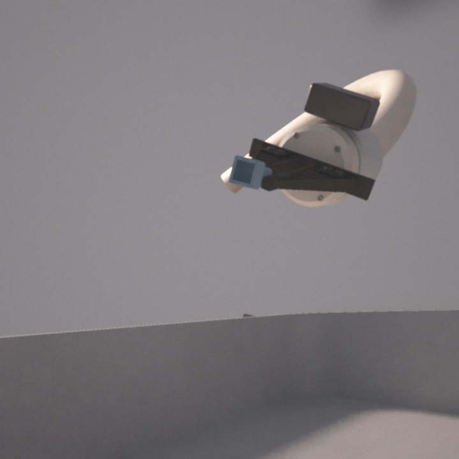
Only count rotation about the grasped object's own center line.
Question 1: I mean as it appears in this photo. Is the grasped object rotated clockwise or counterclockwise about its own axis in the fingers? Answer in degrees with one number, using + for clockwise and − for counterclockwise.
-7
